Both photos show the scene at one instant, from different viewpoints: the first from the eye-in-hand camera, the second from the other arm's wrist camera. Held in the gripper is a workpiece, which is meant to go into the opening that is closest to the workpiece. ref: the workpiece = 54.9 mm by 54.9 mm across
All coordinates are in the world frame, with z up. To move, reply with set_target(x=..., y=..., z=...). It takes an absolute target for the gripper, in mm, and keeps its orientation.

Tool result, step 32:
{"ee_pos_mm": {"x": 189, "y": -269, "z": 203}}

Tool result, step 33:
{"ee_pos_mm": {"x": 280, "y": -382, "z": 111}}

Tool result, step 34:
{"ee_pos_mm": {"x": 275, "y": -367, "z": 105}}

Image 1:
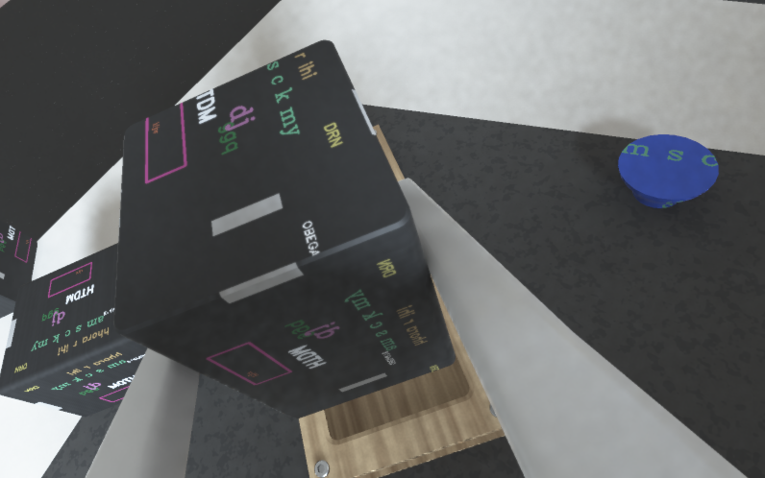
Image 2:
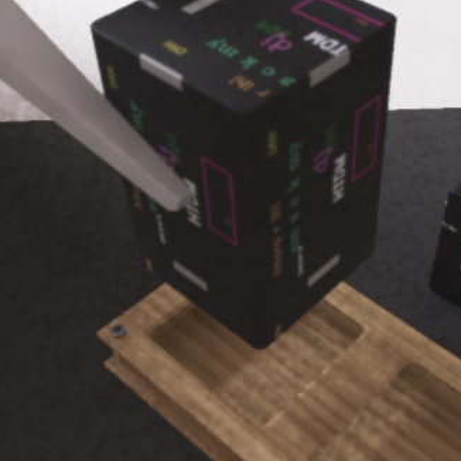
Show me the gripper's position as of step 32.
{"x": 189, "y": -269, "z": 203}
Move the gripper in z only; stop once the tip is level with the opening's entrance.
set_target(x=275, y=-367, z=66)
